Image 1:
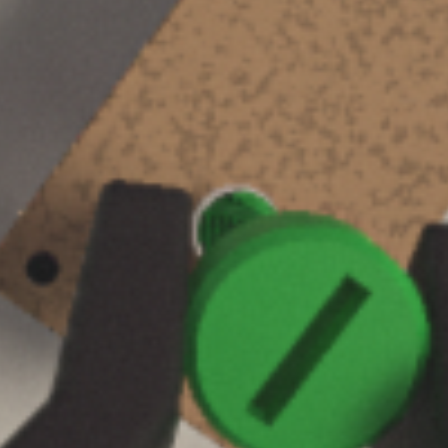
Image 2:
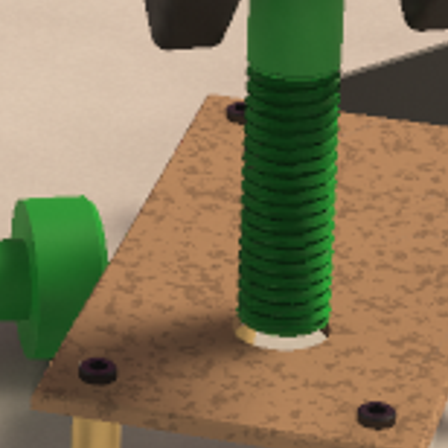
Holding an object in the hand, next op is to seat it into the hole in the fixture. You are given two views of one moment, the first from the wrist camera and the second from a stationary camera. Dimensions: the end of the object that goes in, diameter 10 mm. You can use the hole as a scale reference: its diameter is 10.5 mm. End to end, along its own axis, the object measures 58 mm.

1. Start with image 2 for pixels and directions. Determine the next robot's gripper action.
It's lined up and straight, so push it straight in.
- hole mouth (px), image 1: (236, 229)
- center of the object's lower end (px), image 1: (239, 232)
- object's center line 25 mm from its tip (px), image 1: (262, 271)
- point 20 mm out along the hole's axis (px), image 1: (253, 261)
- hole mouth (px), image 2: (280, 326)
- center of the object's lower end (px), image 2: (283, 317)
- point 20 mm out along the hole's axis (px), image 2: (288, 152)
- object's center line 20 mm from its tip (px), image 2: (290, 141)
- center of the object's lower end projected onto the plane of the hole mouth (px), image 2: (282, 326)
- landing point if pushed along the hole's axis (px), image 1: (238, 230)
